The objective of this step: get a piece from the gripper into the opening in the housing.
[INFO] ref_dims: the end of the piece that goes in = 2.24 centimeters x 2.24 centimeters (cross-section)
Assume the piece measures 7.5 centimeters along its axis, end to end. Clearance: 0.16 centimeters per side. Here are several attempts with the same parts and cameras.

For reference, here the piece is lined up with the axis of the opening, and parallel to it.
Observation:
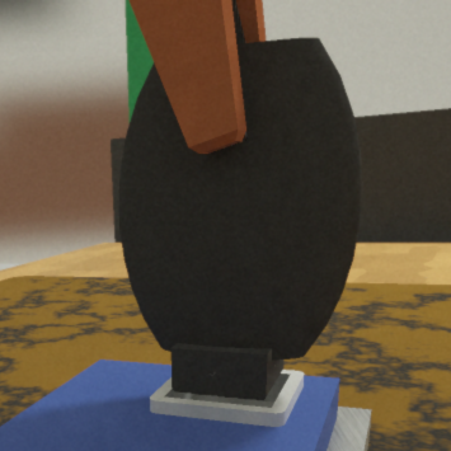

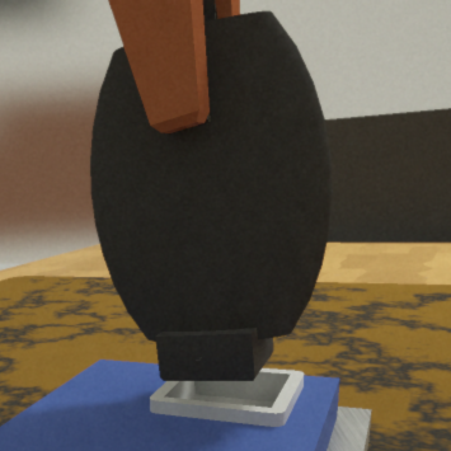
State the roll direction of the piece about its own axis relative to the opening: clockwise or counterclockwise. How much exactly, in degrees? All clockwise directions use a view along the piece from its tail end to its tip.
Counterclockwise, 0.1°
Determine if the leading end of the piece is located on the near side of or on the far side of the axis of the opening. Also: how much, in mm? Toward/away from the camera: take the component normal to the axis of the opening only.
Near side, 2 mm
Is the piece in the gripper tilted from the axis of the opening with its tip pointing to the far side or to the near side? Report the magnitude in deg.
Near side, 1.3°
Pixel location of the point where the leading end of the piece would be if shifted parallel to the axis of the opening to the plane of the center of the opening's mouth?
(218, 387)

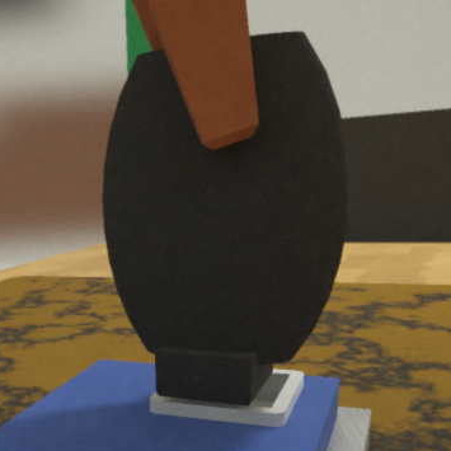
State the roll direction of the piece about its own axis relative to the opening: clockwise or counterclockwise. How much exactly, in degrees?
Clockwise, 1.4°
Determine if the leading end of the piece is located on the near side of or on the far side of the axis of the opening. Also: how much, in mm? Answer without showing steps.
Near side, 4 mm
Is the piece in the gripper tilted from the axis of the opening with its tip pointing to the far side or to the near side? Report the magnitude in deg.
Far side, 0.9°
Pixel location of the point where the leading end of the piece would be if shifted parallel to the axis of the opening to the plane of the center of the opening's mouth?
(215, 390)

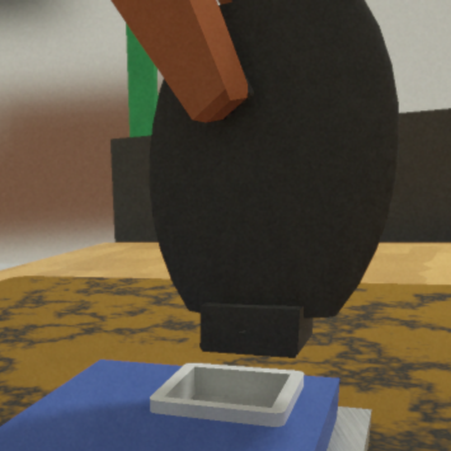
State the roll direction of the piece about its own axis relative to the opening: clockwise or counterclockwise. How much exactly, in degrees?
Clockwise, 0.5°
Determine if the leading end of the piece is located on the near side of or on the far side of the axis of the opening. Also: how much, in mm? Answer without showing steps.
Far side, 2 mm
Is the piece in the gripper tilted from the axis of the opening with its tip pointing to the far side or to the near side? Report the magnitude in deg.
Near side, 2.5°
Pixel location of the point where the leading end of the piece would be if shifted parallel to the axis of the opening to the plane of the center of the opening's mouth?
(256, 382)

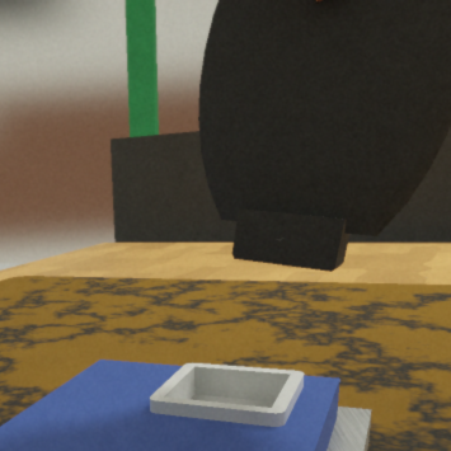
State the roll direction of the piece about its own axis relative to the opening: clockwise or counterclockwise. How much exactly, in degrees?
0.0°
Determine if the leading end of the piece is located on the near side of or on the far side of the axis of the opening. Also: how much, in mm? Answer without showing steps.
Far side, 4 mm
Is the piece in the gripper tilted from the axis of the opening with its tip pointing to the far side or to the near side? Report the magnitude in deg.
Near side, 4.2°
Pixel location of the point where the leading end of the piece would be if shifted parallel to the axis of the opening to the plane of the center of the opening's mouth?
(284, 380)

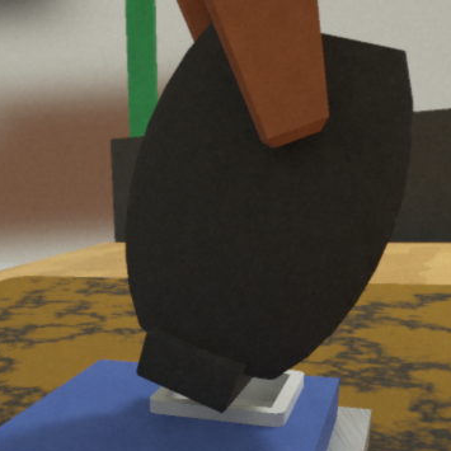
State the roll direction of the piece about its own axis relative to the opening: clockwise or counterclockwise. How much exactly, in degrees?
Clockwise, 3.8°
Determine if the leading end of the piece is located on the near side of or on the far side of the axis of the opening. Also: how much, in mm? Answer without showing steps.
Near side, 7 mm
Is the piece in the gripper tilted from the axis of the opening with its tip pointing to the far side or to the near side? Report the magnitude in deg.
Far side, 9.6°
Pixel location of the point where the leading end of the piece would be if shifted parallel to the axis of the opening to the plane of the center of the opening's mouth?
(195, 393)

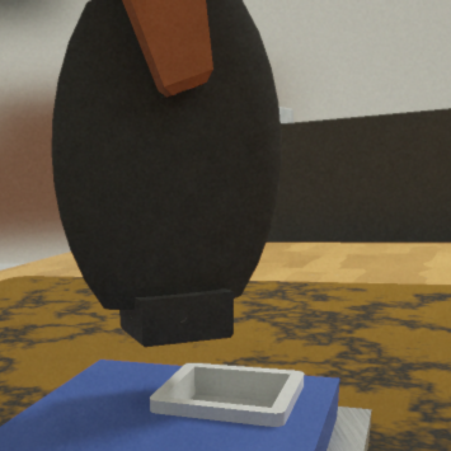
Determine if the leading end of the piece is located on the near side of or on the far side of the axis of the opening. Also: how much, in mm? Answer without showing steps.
Far side, 3 mm
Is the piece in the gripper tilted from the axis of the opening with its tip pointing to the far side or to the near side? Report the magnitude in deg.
Near side, 1.7°
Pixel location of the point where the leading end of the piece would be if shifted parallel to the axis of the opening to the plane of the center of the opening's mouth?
(174, 381)

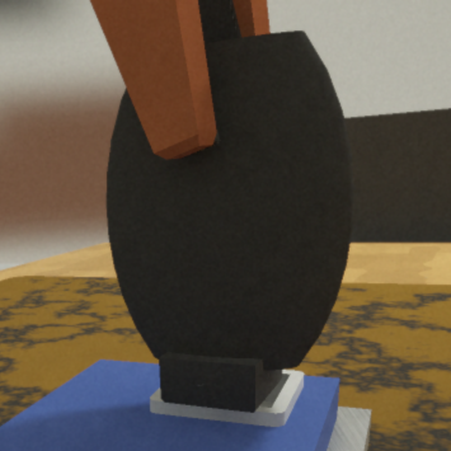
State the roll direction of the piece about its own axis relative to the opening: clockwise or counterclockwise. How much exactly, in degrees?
Clockwise, 4.6°
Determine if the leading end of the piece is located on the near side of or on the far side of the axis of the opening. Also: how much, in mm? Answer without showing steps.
Near side, 7 mm
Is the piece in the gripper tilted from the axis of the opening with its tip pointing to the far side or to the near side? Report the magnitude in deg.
Far side, 0.8°
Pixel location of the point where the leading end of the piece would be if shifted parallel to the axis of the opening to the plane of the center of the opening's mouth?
(223, 394)
